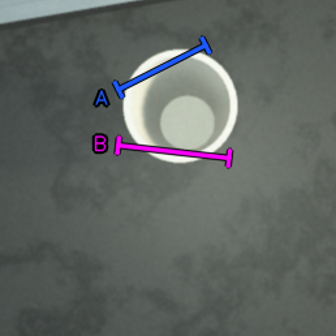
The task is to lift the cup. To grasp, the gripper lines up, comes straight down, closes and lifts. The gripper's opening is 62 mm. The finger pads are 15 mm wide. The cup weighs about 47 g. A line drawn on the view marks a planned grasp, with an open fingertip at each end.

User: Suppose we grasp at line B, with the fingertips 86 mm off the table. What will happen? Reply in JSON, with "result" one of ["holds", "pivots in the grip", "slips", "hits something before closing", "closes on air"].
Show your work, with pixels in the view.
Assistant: Open fingertips: (118, 145) and (229, 158)
Way in: clear.
Between the pads: nothing. They close 3 mm short of it.
Answer: {"result": "closes on air"}
